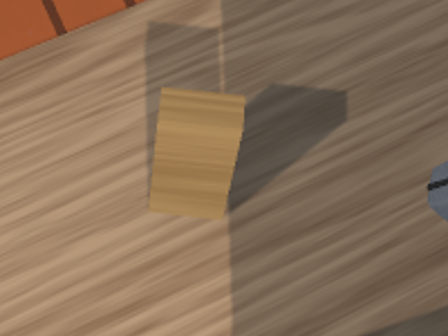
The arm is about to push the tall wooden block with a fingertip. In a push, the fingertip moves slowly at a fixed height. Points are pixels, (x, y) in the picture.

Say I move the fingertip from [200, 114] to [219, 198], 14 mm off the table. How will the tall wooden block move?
It slides, and turns clockwise by about 55° (seen from above).
